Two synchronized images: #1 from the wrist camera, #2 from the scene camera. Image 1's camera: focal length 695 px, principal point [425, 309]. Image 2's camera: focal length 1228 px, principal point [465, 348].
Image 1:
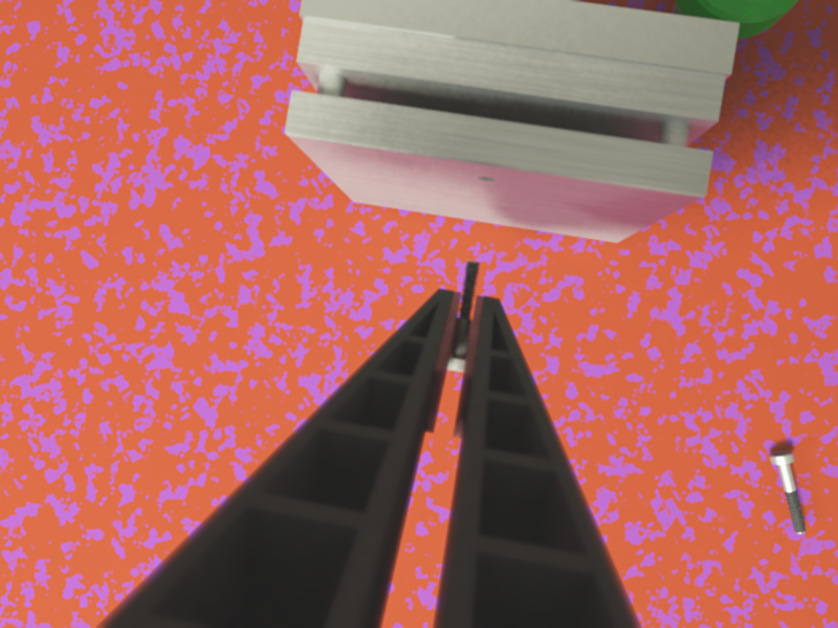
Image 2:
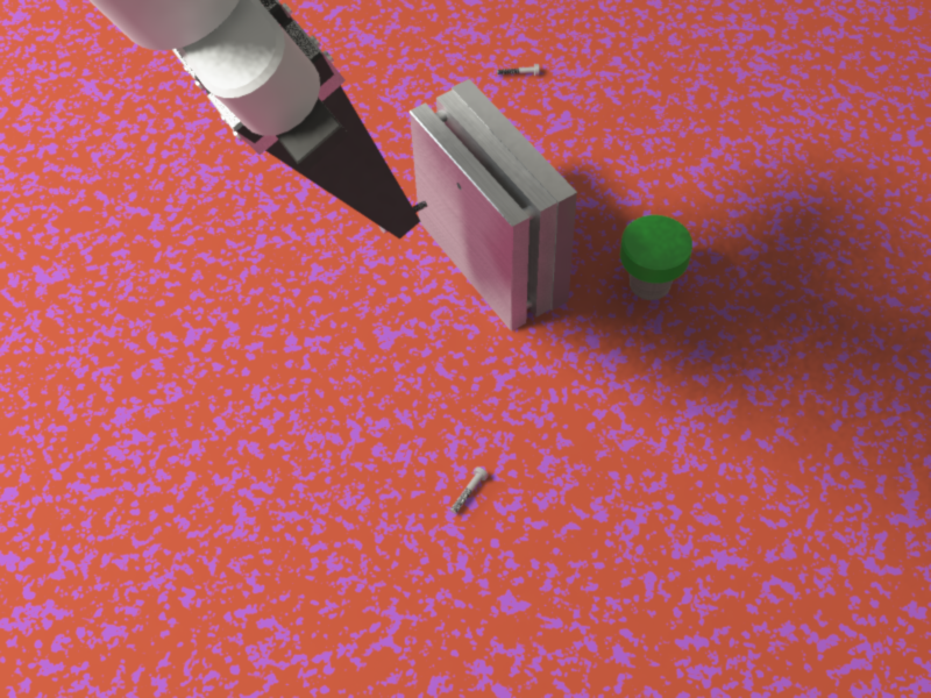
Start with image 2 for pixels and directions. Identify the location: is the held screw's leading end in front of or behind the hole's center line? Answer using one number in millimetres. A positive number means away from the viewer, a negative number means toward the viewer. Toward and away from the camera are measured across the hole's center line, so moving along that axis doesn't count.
0
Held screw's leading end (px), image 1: [473, 261]
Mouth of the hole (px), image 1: [486, 179]
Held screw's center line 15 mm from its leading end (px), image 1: [460, 340]
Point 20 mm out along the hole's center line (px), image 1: [469, 283]
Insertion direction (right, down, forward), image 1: [0.16, -0.99, 0.00]
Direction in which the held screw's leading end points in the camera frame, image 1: [0.16, -0.99, 0.00]
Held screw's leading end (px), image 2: [425, 203]
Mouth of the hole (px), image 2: [459, 186]
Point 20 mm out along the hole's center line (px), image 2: [416, 208]
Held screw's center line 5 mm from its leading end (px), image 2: [415, 209]
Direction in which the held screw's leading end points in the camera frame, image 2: [0.83, -0.48, 0.29]
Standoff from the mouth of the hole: 16 mm
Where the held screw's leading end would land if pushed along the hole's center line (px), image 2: [459, 186]
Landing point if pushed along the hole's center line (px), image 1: [487, 178]
